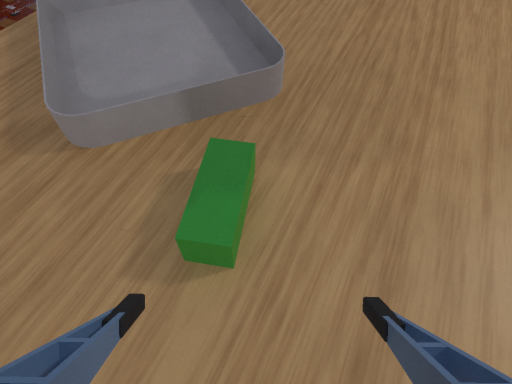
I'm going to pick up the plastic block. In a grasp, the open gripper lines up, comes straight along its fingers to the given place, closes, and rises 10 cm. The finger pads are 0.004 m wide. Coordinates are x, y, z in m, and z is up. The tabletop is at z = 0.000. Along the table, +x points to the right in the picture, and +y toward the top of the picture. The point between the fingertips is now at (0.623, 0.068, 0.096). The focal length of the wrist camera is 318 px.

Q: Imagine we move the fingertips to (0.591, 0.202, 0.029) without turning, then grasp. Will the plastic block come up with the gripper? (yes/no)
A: yes
